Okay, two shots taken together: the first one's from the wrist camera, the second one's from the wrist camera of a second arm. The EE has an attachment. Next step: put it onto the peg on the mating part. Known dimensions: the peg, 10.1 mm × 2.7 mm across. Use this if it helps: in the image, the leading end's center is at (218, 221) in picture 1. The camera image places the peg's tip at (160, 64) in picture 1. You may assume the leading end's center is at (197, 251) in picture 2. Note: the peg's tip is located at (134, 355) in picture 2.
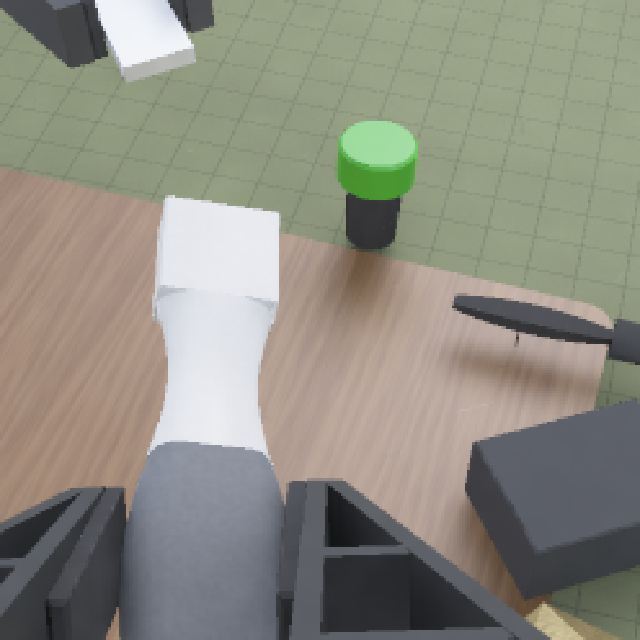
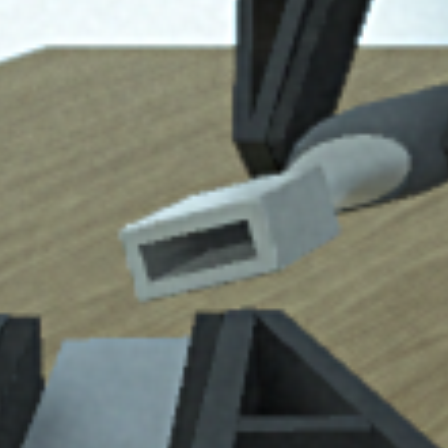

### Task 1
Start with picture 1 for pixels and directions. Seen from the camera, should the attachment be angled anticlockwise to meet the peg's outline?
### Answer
Yes

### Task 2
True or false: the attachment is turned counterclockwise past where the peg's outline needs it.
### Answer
False

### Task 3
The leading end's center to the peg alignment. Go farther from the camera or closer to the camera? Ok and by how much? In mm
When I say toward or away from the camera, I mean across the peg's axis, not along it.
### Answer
0 mm

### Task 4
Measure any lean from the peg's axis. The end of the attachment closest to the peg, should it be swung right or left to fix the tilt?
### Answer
It should be swung left.

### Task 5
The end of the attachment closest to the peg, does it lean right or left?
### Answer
It leans right.

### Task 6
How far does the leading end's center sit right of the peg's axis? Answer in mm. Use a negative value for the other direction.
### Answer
-3

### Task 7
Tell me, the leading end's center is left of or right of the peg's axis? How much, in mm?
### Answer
3 mm left

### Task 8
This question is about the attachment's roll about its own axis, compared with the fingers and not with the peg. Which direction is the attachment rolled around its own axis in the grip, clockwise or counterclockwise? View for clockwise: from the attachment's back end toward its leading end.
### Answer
clockwise
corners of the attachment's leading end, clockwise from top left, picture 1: (165, 194), (280, 211), (269, 247), (158, 231)
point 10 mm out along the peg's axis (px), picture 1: (182, 107)
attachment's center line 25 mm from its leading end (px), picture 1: (212, 380)
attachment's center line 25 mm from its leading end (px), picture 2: (305, 194)
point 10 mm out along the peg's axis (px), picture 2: (146, 314)
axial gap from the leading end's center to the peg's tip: 32 mm
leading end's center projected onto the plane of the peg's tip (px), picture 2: (171, 368)
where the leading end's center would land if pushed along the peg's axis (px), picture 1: (143, 76)

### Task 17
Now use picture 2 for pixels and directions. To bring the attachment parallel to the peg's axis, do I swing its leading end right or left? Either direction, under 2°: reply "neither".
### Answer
right
